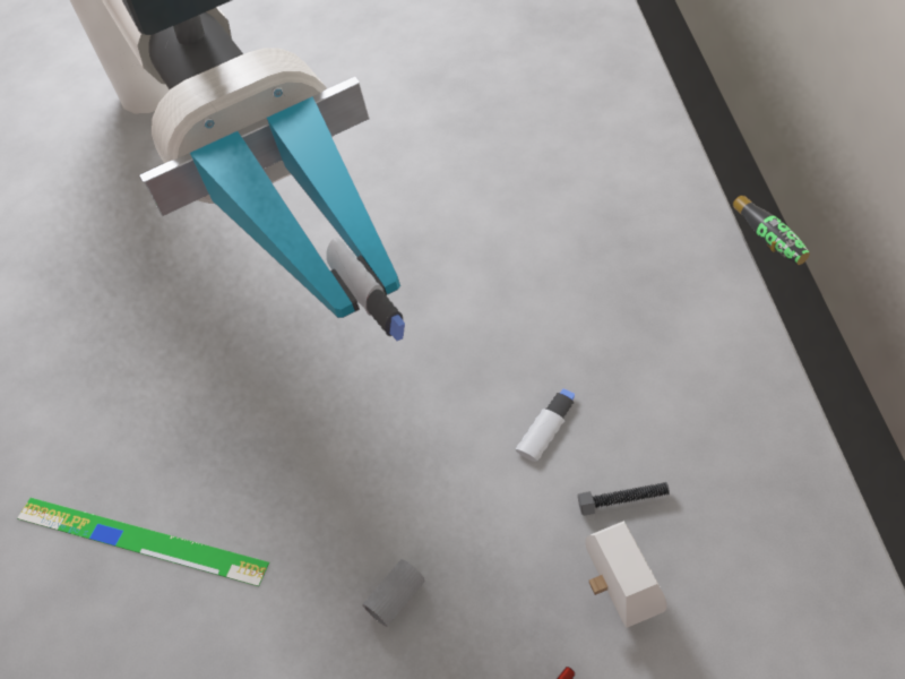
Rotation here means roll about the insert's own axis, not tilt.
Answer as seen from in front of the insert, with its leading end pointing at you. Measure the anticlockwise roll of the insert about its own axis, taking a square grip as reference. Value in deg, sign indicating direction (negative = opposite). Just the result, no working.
-17
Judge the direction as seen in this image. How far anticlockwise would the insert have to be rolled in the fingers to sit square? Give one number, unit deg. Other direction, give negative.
17
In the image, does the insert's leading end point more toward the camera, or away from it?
Toward
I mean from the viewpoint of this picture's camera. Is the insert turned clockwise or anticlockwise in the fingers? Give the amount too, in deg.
Clockwise, 17°
